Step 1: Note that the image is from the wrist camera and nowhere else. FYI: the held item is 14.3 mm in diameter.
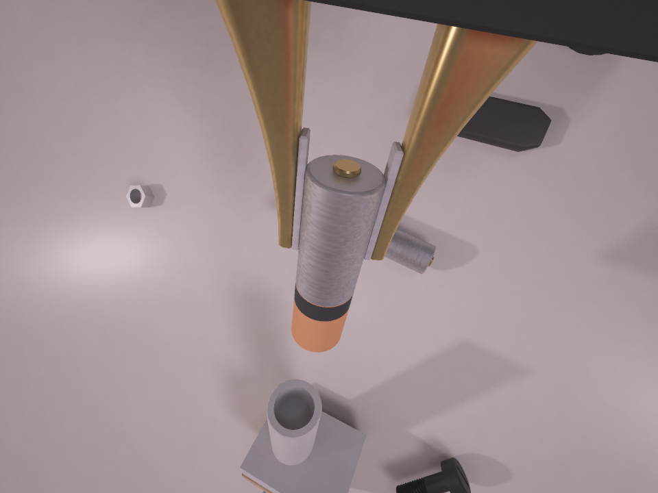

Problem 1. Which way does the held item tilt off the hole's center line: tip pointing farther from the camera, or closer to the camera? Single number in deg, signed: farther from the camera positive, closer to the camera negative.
-3

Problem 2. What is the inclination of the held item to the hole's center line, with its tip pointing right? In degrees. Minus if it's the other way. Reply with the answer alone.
-2

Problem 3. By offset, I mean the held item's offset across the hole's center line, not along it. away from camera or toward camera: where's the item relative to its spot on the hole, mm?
away from camera, 7 mm

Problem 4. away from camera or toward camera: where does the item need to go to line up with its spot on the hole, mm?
toward camera, 7 mm

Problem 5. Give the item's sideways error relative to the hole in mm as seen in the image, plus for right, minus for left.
+5 mm

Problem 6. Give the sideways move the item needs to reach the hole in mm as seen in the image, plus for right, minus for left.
-5 mm

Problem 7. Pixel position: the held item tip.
x=316, y=329

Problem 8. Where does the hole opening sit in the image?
x=294, y=406

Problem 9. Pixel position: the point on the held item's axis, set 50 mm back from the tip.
x=346, y=171

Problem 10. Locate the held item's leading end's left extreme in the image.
x=291, y=327

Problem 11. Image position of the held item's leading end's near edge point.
x=314, y=353

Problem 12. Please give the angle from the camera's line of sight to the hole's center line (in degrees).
17 degrees

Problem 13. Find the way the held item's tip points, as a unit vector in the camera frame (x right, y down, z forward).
[-0.13, 0.74, 0.66]

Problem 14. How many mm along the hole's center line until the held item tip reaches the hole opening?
44 mm

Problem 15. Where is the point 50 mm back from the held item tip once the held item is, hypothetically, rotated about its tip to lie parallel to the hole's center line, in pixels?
x=336, y=178

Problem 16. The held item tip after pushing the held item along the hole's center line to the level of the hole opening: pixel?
x=308, y=387
